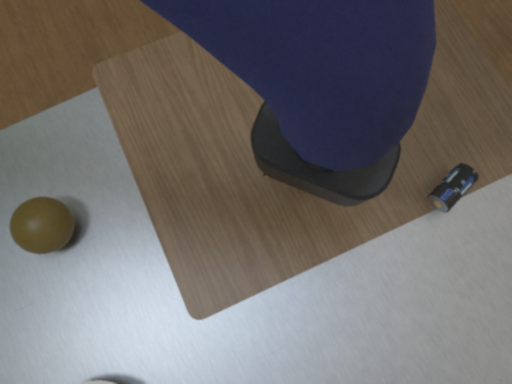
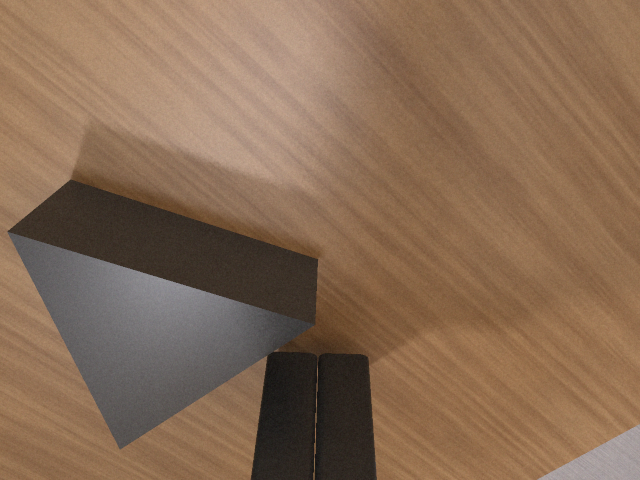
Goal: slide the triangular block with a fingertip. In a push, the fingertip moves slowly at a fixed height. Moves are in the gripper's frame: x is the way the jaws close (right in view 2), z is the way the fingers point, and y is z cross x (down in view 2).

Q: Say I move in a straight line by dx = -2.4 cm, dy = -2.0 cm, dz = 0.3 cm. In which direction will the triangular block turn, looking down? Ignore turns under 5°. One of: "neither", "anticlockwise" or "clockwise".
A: anticlockwise

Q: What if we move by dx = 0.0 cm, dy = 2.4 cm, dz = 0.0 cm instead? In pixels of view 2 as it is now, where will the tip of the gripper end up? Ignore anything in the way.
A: [315, 421]

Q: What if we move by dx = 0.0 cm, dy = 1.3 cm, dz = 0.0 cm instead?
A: [316, 398]

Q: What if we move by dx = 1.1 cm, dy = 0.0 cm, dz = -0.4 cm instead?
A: [360, 380]

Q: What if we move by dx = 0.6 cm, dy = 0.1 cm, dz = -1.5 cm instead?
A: [339, 423]
